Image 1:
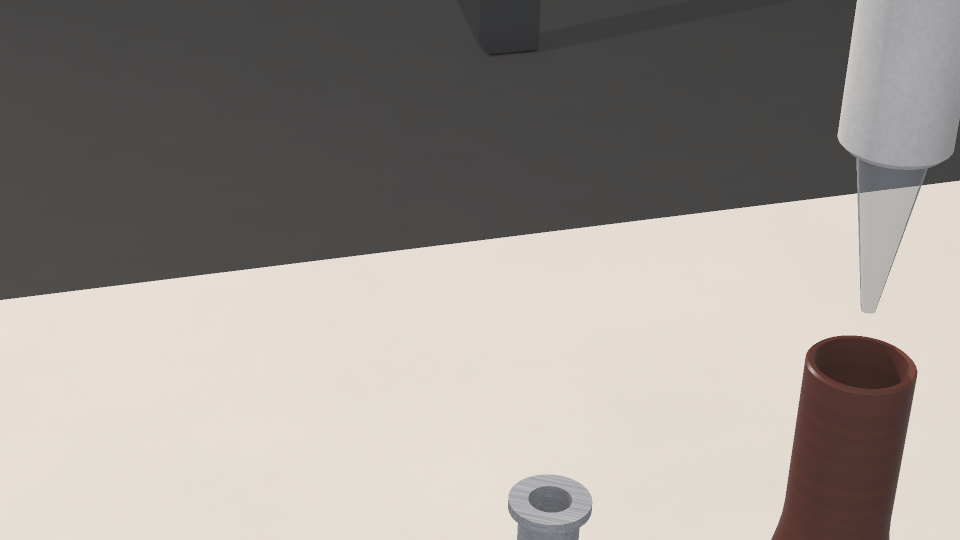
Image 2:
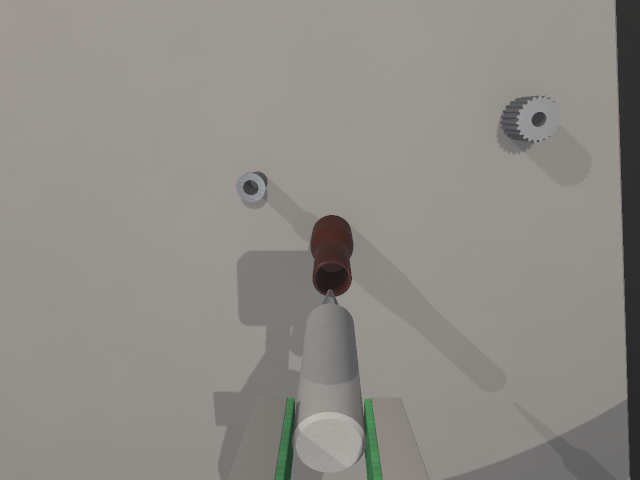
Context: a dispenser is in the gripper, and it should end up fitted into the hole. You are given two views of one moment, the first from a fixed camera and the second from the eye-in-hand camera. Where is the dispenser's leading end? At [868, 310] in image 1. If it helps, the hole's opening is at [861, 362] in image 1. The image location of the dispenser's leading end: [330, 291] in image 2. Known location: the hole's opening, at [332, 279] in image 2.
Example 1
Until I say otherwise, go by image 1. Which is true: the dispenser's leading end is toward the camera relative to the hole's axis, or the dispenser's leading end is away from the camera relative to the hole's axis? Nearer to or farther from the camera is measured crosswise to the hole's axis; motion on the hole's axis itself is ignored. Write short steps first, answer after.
Image 1: tip at [868, 310], hole at [861, 362]
Image 2: tip at [330, 291], hole at [332, 279]
Let g be the gap along the axis, d the offset away from image 1's camera, and s the offset to the right in image 1
s ≈ -0.3 mm
In image 1 it looks 8.4 mm out along the axis: 0.86 g + 0.51 d = 8.4
In image 2 it looks 5.3 mm out along the axis: 0.38 g - 0.87 d + 0.32 s = 5.3
Solving: g = 10.7 mm, d = -1.5 mm
So: Toward
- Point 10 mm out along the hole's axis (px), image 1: [870, 309]
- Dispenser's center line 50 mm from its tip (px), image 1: [916, 11]
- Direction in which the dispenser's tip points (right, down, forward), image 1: [-0.03, 0.87, 0.49]
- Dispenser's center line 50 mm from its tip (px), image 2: [329, 357]
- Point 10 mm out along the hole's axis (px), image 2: [332, 288]
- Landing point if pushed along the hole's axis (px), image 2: [330, 281]
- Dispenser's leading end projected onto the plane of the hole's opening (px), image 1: [858, 367]
